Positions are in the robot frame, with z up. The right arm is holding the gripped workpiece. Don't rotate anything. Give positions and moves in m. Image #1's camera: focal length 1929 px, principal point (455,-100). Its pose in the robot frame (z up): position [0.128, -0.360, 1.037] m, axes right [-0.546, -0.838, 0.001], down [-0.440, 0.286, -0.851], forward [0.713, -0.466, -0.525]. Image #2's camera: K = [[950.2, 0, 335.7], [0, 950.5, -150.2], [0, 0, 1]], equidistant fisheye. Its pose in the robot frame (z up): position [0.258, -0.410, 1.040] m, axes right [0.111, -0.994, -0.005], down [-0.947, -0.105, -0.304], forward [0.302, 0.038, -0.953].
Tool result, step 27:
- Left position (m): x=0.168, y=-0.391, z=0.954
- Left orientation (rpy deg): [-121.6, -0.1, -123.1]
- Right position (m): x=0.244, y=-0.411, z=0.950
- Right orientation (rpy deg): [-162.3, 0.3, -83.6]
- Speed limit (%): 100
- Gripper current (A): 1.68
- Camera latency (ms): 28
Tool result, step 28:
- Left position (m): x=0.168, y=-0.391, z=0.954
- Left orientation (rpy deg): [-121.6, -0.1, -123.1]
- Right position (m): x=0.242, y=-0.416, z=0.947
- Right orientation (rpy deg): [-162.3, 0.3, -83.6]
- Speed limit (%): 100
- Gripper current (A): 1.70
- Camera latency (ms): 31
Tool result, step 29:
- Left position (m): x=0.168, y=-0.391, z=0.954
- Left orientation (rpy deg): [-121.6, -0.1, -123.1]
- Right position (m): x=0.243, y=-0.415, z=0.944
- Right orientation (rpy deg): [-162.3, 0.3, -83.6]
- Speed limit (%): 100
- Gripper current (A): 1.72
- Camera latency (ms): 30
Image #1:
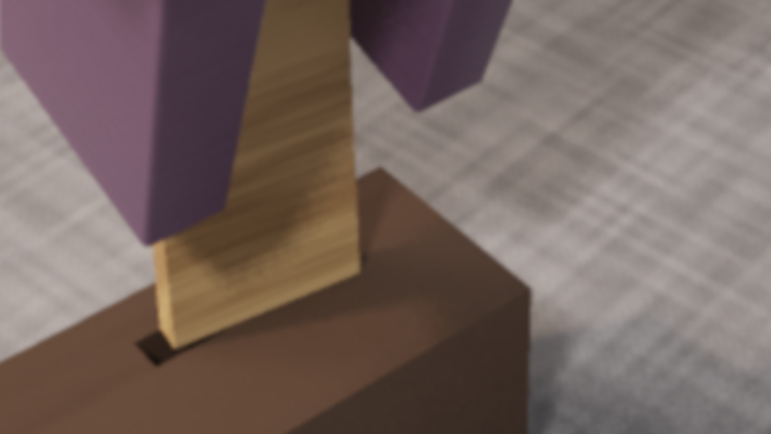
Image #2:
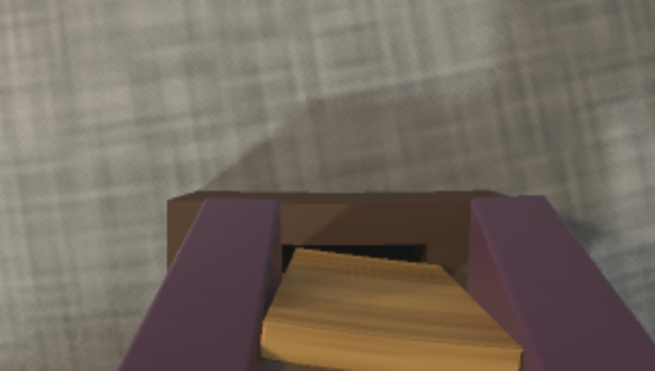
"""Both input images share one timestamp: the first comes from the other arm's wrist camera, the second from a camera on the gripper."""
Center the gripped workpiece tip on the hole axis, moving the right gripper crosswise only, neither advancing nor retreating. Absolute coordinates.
x=0.244, y=-0.413, z=0.944

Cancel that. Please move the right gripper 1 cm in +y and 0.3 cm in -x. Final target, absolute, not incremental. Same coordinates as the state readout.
x=0.240, y=-0.405, z=0.944

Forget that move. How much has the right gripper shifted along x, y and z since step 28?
x=0.001, y=0.001, z=-0.003
